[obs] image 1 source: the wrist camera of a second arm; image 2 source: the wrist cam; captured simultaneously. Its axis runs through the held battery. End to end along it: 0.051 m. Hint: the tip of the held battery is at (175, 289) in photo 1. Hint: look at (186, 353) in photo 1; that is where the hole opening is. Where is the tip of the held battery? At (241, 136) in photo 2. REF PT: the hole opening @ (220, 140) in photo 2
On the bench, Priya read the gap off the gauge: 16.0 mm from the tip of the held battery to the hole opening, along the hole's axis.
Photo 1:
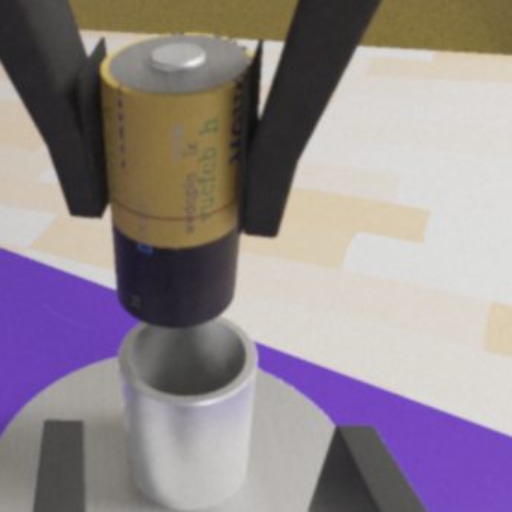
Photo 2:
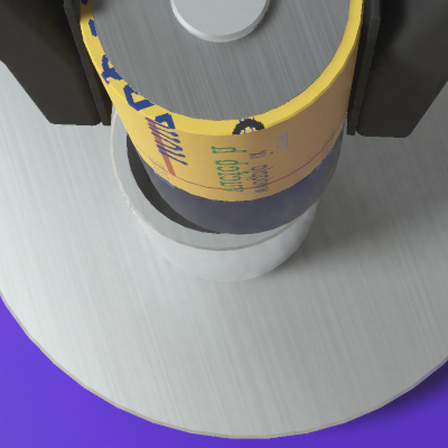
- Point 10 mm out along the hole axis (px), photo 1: (186, 320)
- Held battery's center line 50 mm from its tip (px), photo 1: (177, 61)
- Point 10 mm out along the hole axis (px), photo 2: (218, 124)
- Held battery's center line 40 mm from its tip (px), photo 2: (226, 33)
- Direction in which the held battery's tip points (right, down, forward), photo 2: [0.01, 0.22, 0.97]
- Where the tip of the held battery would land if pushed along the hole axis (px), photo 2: (242, 162)
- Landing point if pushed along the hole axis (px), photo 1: (175, 342)
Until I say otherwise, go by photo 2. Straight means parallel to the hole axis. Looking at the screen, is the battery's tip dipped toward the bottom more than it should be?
Yes
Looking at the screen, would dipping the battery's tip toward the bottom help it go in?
No
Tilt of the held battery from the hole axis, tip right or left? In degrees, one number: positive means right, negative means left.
+2
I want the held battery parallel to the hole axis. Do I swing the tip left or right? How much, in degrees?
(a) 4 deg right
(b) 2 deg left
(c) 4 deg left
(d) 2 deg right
b
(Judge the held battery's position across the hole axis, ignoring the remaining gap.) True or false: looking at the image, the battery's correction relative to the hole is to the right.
False
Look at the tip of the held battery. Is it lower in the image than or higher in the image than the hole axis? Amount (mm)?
Lower, 3 mm
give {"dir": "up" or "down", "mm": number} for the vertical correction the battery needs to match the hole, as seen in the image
{"dir": "up", "mm": 3}
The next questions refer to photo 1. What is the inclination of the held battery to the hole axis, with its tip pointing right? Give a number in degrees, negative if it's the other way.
-1
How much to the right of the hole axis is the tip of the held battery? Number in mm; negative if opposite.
-2
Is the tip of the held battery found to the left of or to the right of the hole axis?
Left
